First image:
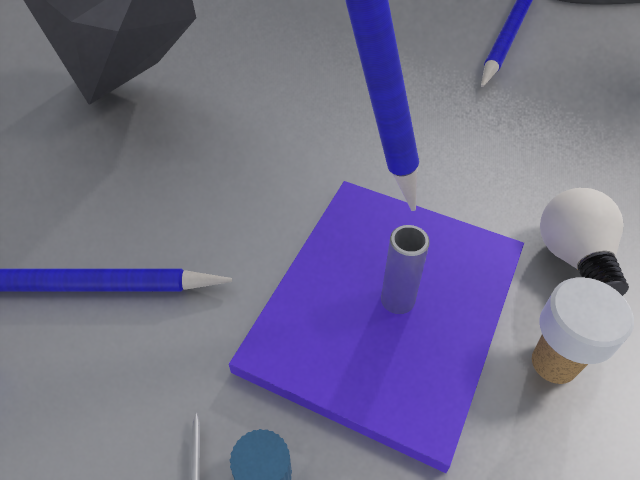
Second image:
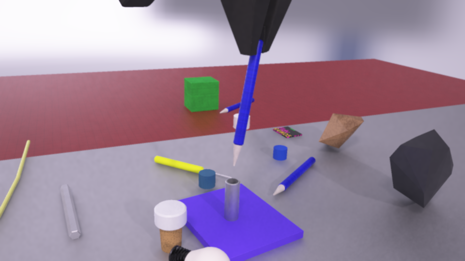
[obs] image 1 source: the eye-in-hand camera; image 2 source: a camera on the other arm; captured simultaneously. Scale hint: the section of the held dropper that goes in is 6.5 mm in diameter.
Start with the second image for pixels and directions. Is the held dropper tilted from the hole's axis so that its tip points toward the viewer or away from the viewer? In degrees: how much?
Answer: Toward, 13 deg
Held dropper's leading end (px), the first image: (413, 209)
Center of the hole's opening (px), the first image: (409, 239)
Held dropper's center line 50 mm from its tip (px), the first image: (377, 46)
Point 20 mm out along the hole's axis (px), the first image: (419, 190)
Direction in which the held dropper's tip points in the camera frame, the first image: [0.27, 0.60, 0.75]
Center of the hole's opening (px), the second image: (232, 181)
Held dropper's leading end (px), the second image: (234, 165)
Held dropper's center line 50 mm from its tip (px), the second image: (246, 98)
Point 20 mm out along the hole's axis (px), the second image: (233, 156)
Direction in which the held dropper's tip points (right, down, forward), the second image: [-0.18, 0.98, 0.12]
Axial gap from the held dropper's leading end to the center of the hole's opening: 12 mm
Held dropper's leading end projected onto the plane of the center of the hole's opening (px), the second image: (233, 180)
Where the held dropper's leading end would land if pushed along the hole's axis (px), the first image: (407, 238)
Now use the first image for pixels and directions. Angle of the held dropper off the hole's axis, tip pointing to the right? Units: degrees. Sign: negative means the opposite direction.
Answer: 15
